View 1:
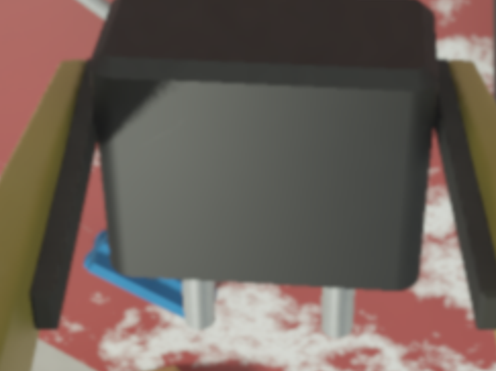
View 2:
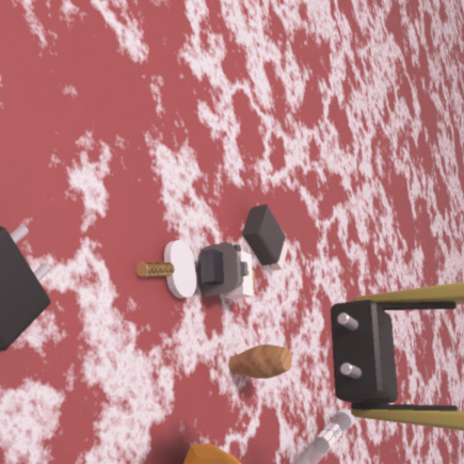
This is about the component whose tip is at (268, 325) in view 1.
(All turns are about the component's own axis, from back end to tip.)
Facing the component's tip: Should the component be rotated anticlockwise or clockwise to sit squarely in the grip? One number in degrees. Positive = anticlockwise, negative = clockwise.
-5
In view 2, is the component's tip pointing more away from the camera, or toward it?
Toward
